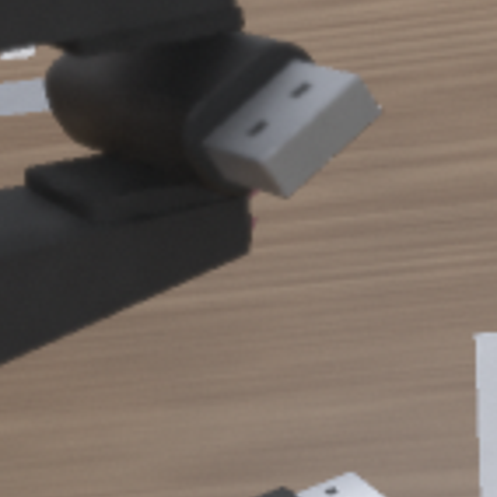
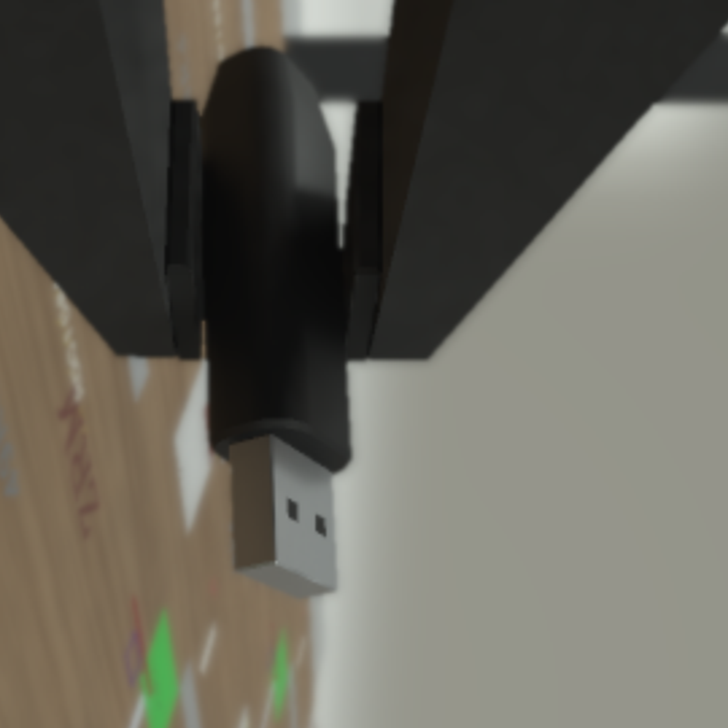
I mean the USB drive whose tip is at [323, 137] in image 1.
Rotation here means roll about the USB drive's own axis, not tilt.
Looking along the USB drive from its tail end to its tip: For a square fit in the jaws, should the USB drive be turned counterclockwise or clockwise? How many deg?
Counterclockwise, 30°
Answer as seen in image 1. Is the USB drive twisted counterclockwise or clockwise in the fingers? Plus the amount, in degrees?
Counterclockwise, 30°
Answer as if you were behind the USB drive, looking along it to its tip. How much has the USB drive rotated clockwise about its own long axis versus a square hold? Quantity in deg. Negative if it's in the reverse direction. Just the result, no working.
+30
